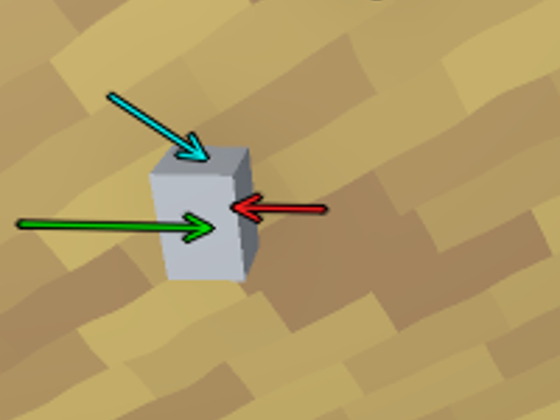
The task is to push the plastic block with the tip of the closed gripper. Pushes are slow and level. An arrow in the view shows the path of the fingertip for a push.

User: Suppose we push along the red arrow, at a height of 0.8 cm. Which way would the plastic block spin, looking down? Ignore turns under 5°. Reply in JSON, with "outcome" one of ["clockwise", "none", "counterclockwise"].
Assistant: {"outcome": "none"}
